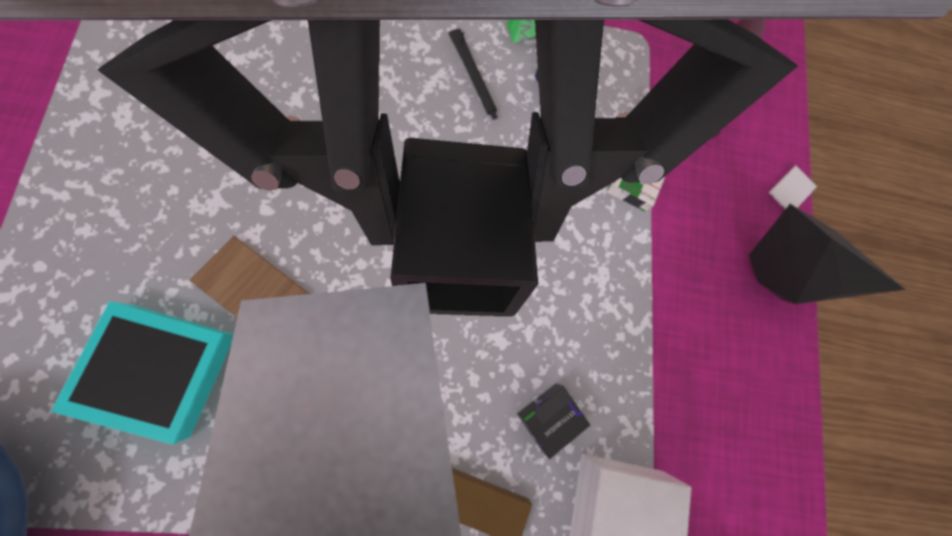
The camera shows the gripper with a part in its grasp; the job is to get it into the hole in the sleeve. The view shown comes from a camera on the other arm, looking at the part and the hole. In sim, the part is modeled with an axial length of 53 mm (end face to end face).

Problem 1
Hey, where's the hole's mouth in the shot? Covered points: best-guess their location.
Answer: (461, 298)
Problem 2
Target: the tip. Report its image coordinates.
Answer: (347, 320)
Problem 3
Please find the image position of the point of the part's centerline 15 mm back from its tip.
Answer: (345, 475)
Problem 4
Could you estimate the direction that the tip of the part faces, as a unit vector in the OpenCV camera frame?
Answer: [-0.20, -0.78, 0.59]
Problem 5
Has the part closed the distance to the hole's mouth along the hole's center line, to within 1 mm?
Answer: No
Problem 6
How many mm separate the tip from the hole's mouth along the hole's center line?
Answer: 15 mm
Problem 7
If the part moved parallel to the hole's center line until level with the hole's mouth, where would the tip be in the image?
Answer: (364, 204)
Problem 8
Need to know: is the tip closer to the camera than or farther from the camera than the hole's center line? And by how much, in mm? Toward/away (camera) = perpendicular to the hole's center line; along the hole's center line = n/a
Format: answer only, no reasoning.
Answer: Closer, 32 mm
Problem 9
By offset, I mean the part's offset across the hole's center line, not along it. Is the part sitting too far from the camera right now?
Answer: No
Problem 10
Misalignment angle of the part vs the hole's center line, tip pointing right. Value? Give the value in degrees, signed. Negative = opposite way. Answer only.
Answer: -9
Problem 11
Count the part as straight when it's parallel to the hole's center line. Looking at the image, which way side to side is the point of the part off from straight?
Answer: Left
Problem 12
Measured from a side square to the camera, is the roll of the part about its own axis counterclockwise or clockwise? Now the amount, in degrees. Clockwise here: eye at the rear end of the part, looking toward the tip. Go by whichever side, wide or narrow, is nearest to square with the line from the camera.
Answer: Counterclockwise, 9°
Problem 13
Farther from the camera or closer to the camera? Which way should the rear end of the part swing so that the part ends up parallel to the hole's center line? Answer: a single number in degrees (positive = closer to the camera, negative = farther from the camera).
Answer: -14
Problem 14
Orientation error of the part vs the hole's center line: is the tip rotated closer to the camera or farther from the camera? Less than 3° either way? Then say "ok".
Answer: Farther
